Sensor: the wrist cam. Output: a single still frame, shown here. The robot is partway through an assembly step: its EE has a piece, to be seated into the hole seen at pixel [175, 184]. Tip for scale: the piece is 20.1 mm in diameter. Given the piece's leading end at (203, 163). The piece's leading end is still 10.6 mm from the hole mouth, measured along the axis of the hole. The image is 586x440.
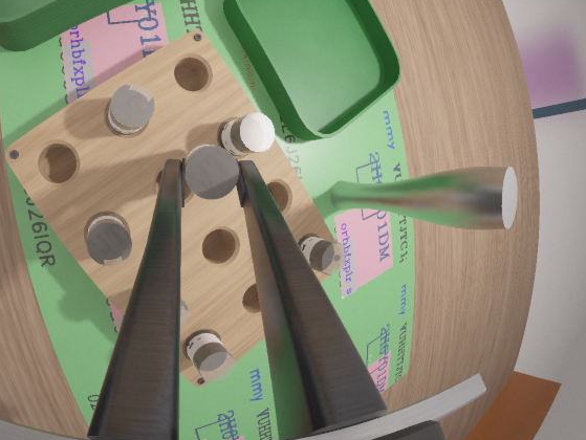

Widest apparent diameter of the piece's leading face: 35 px
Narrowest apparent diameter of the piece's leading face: 35 px
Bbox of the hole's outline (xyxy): [156, 165, 193, 203]
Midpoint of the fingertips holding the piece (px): (209, 165)
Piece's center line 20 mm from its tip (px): (206, 166)
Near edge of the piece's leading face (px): (185, 163)
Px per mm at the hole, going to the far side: 1.8
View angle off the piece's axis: 6°
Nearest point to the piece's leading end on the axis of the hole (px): (180, 185)
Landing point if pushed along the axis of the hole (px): (197, 164)

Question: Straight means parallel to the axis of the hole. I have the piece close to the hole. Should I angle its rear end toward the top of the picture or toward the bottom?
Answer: Top

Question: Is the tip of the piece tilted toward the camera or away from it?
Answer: away

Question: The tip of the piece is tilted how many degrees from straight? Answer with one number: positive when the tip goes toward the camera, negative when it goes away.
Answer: -15°

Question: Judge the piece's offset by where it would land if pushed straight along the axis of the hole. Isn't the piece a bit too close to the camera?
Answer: No

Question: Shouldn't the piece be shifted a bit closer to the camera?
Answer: Yes

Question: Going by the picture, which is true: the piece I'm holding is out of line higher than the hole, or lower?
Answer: higher

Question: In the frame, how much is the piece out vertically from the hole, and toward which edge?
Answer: 11 mm, toward the top edge

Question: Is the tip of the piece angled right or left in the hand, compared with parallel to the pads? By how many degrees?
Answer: 0°
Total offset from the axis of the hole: 16 mm
